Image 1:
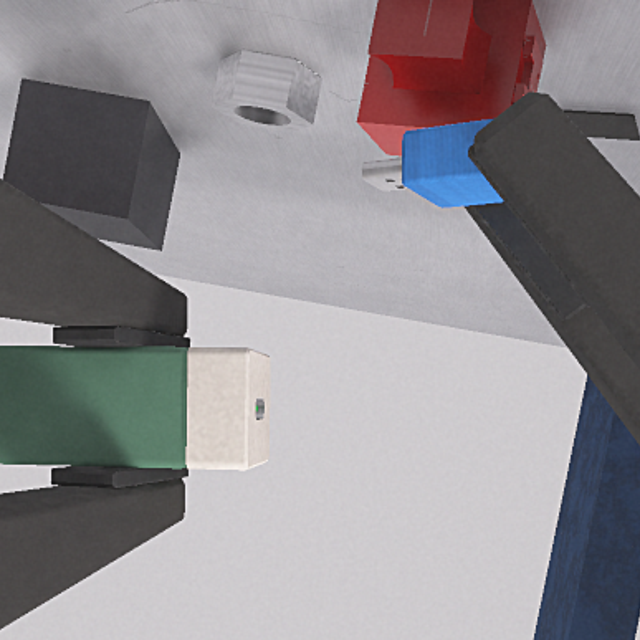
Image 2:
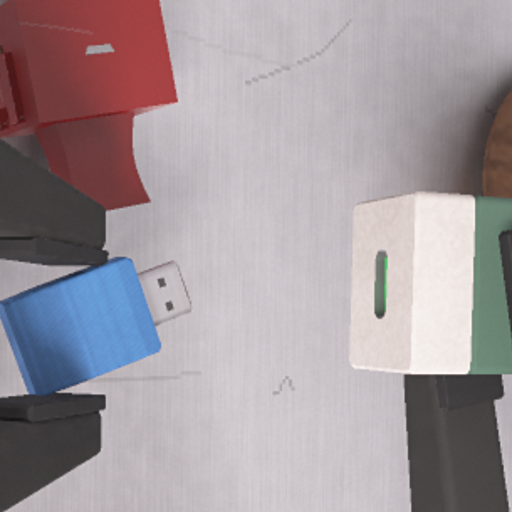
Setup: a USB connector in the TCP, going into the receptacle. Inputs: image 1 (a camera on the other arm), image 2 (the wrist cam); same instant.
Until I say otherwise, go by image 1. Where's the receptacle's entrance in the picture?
[260, 408]

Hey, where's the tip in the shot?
[372, 177]

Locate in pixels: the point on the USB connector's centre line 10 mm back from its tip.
[442, 168]

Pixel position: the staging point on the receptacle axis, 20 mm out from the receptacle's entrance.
[405, 411]

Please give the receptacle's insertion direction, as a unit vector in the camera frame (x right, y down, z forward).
[-0.99, -0.02, 0.14]

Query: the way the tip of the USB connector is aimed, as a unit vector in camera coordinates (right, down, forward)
[-0.86, -0.01, 0.50]

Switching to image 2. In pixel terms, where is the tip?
[183, 286]

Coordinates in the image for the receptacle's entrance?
[380, 283]

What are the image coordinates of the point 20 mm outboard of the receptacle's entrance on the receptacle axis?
[231, 278]

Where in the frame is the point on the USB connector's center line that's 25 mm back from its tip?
[25, 346]

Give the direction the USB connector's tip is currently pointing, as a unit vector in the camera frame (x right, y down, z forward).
[0.89, -0.36, 0.29]

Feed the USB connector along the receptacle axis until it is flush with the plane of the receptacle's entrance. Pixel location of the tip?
[275, 289]

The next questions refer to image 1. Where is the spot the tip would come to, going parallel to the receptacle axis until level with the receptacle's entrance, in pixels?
[263, 179]

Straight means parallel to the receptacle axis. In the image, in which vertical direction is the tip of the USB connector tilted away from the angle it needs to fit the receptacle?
Down

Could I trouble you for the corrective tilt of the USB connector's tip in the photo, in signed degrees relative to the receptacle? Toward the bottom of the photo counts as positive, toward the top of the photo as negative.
-3°

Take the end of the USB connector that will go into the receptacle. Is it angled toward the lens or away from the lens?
Away from the lens

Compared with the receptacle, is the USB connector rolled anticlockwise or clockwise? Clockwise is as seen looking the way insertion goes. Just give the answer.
clockwise

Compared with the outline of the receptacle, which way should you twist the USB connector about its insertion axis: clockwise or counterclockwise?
Twist it counterclockwise.

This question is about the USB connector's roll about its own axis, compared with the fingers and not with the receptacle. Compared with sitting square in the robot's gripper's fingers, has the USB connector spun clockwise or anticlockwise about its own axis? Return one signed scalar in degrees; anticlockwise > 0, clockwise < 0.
-3

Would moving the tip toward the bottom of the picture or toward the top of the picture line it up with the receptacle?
down

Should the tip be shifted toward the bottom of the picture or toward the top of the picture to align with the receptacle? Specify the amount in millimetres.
down, 31.5 mm
